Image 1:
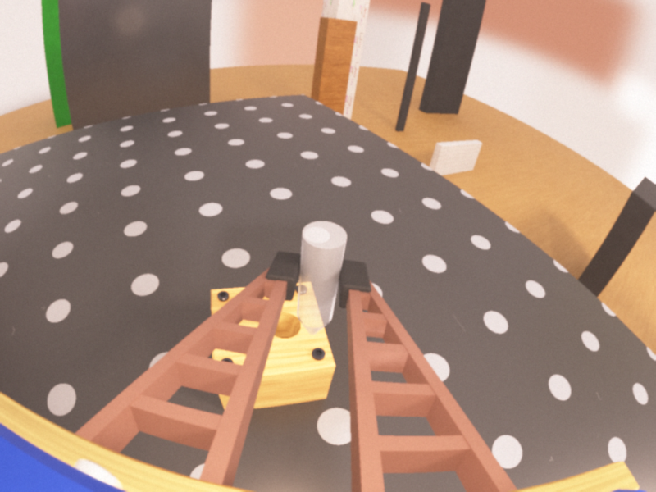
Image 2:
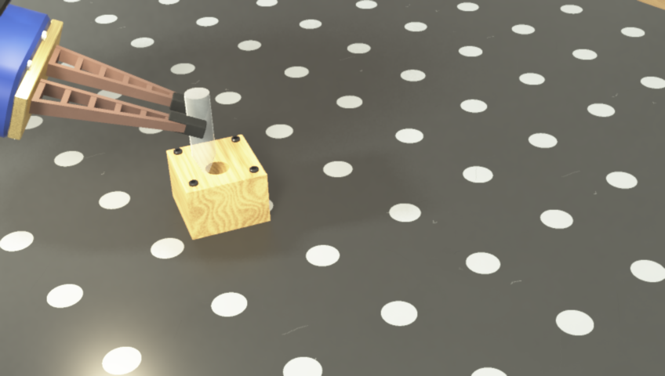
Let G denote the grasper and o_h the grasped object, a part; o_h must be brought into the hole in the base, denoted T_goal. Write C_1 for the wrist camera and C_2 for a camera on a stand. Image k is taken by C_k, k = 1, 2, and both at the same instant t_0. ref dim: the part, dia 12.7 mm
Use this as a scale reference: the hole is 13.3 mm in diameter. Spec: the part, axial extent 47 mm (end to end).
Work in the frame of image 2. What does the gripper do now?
Move the part 6.2 mm right and 10.8 mm away from the camera. Then slide it straight in.
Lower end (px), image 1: (312, 331)
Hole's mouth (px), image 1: (284, 325)
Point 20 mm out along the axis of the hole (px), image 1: (286, 292)
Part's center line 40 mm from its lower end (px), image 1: (322, 253)
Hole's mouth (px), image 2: (217, 168)
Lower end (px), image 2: (206, 171)
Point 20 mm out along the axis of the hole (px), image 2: (213, 136)
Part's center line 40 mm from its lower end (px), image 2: (198, 106)
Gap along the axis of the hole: 5.2 mm
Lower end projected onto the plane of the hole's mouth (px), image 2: (207, 180)
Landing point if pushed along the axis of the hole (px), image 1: (311, 339)
